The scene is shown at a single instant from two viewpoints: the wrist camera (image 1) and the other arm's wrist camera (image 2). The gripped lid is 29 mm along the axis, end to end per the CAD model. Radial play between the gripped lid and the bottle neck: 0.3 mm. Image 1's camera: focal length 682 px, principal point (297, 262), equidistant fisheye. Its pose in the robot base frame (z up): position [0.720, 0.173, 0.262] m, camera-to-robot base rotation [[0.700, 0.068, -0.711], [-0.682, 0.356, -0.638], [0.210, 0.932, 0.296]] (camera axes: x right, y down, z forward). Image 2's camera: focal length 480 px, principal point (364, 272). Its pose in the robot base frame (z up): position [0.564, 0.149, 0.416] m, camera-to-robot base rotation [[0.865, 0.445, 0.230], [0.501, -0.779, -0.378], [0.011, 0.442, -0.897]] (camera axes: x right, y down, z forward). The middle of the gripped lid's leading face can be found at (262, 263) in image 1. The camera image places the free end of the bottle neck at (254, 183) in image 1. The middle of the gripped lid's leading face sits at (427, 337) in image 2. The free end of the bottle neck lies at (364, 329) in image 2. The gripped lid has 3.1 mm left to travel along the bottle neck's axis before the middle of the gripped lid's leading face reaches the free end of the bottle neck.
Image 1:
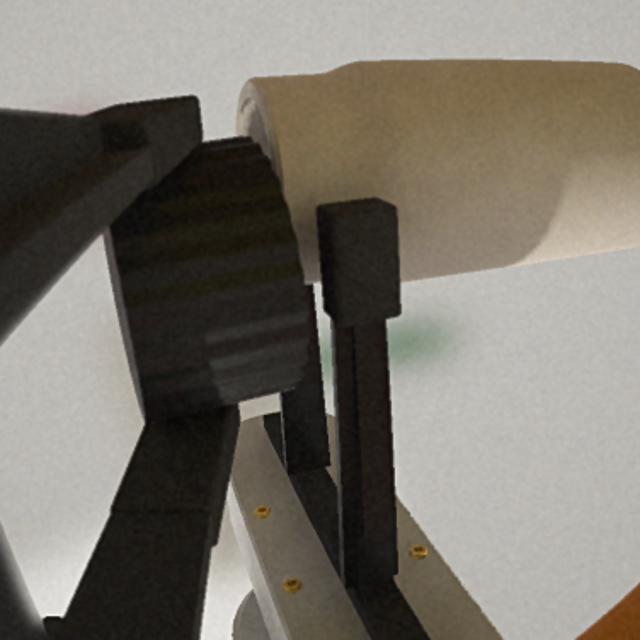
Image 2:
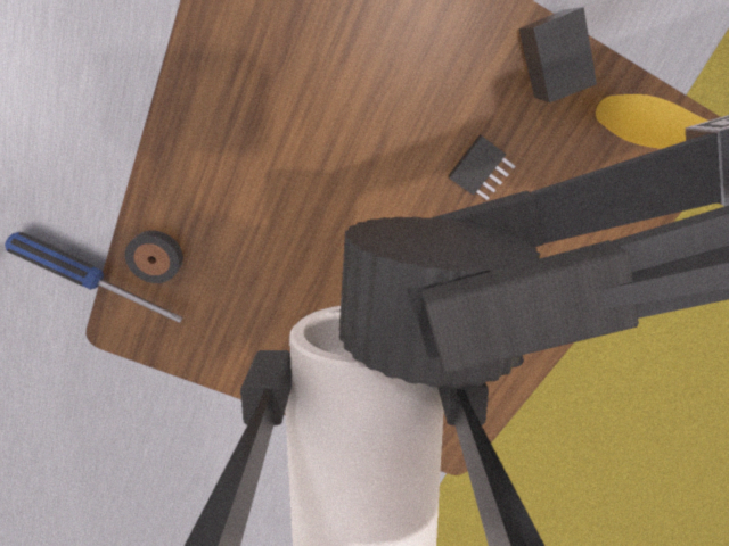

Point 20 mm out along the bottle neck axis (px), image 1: (164, 193)
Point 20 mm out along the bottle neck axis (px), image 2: (364, 268)
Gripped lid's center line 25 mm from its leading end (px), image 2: (438, 255)
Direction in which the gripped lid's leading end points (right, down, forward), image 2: [-0.07, 0.94, 0.34]
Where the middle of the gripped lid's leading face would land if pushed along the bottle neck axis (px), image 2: (427, 347)
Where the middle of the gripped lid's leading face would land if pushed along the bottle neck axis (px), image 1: (277, 261)

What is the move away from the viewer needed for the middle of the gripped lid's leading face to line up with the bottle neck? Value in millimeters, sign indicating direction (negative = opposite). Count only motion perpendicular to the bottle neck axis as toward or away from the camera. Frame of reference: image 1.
15

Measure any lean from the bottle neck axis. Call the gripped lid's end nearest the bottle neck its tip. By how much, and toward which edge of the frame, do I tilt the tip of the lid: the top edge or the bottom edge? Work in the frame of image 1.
4° toward the bottom edge

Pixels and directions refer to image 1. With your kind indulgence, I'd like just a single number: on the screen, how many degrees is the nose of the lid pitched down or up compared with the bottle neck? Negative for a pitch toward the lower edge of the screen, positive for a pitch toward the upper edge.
+4°

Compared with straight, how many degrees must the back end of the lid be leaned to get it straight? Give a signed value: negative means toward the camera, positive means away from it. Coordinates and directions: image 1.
+3°

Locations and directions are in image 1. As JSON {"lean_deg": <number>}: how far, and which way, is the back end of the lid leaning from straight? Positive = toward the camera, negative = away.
{"lean_deg": 3}
